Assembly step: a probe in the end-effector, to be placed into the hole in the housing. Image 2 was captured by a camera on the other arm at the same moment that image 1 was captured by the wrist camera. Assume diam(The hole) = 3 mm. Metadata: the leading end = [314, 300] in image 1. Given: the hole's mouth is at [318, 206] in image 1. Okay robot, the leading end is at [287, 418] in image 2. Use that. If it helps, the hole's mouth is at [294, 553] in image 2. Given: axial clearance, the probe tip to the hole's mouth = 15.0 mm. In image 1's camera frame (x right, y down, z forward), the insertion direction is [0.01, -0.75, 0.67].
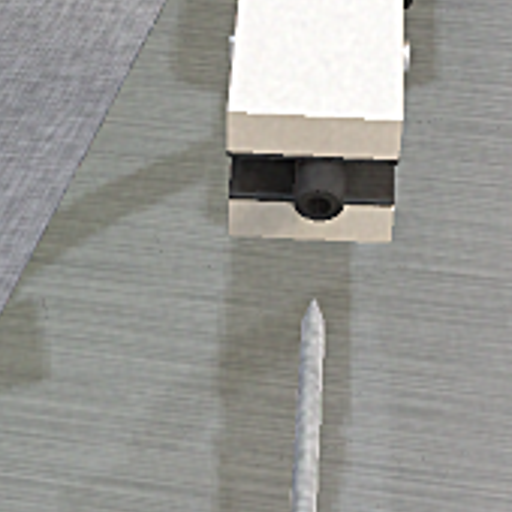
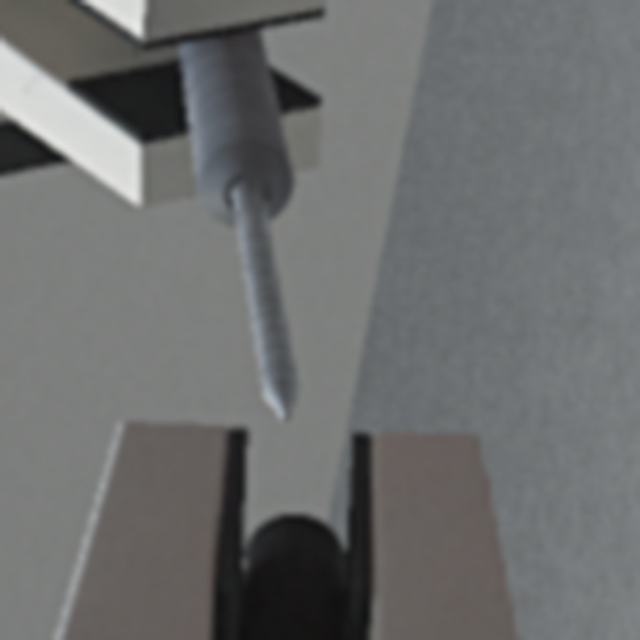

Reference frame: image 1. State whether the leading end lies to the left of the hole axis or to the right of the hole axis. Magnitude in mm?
0.0 mm

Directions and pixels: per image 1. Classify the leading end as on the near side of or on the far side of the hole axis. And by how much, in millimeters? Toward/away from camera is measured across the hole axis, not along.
0.9 mm to the near side

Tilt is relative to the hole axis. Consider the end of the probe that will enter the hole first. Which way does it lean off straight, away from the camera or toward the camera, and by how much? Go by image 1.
Away from the camera, 7°

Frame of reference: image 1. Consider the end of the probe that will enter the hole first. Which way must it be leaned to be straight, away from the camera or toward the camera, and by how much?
Toward the camera, 7°
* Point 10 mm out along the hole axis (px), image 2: [299, 460]
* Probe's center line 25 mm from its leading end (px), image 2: [256, 246]
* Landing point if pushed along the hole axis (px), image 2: [279, 552]
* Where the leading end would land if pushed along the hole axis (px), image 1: [319, 200]
